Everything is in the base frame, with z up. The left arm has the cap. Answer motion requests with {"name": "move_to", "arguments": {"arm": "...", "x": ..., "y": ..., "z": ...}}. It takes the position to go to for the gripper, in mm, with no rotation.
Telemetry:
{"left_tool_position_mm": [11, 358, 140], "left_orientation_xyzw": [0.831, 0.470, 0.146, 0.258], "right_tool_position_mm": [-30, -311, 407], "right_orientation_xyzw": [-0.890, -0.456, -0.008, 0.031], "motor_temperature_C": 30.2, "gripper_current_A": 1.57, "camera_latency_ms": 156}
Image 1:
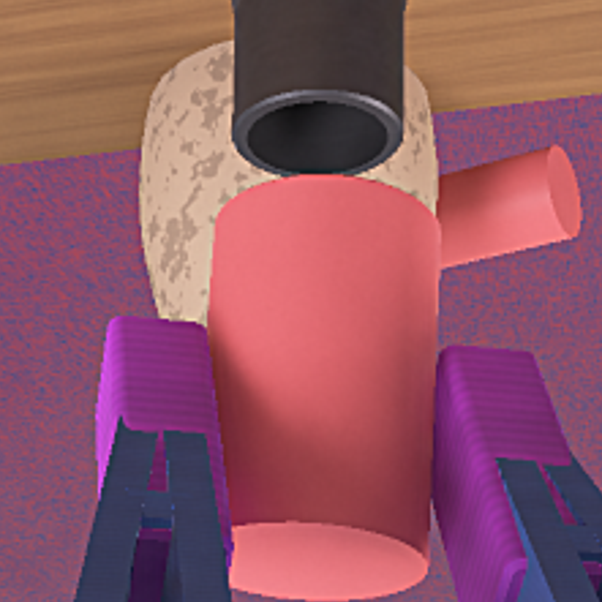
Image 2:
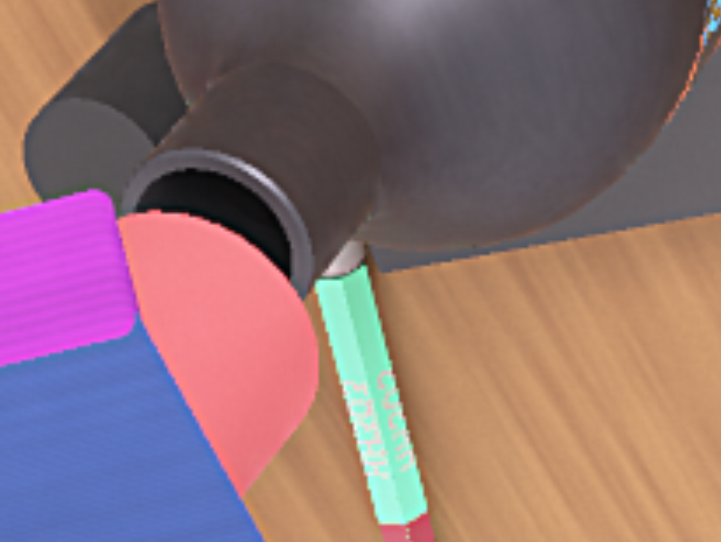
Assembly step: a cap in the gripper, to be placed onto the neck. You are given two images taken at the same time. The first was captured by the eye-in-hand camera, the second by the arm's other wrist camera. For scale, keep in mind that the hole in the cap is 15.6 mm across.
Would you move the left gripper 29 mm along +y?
{"name": "move_to", "arguments": {"arm": "left", "x": 11, "y": 387, "z": 140}}
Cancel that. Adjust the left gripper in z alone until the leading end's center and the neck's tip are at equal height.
{"name": "move_to", "arguments": {"arm": "left", "x": 11, "y": 358, "z": 130}}
